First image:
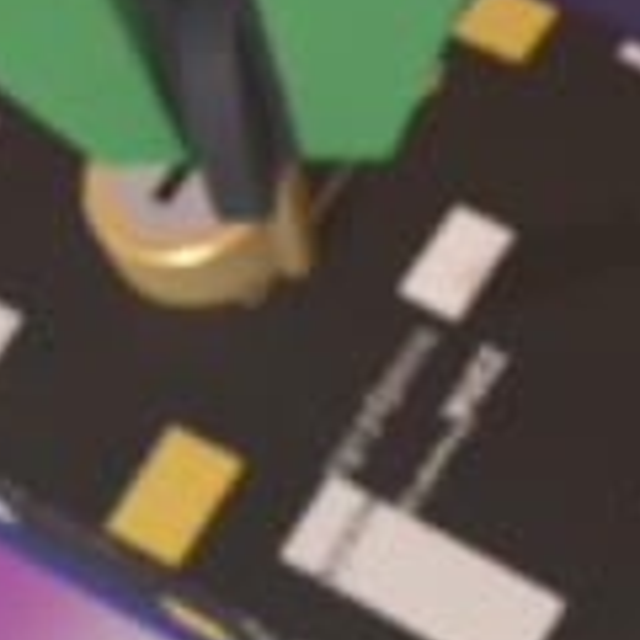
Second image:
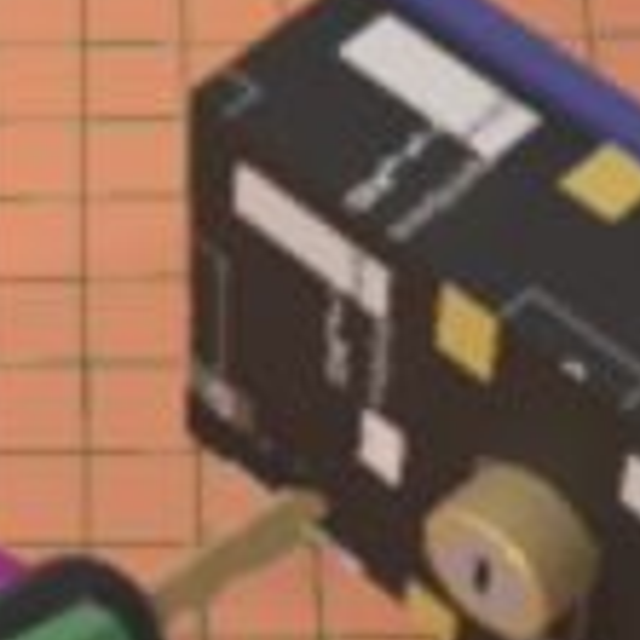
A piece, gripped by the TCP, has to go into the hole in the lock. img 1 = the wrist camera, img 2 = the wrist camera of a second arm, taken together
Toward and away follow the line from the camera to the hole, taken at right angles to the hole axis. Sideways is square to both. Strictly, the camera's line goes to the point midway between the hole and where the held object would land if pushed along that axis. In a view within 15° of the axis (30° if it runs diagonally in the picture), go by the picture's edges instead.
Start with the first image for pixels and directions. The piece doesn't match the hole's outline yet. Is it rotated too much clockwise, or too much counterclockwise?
It's rotated too much counterclockwise.

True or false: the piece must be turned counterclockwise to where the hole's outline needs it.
False

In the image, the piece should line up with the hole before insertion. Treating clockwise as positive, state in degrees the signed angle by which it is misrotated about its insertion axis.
-31°

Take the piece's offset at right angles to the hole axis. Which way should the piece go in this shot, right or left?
It should go left.

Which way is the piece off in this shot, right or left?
It's off to the right.

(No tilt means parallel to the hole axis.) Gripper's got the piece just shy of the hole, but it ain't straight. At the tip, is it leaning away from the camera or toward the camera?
Away

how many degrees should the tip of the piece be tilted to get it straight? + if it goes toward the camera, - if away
+4°

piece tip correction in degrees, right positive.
3

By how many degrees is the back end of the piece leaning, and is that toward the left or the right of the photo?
3°, toward the right.

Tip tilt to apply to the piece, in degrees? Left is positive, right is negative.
-3°

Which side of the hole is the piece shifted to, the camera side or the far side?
The camera side, 17 mm.

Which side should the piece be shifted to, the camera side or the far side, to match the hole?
The far side, 17 mm.
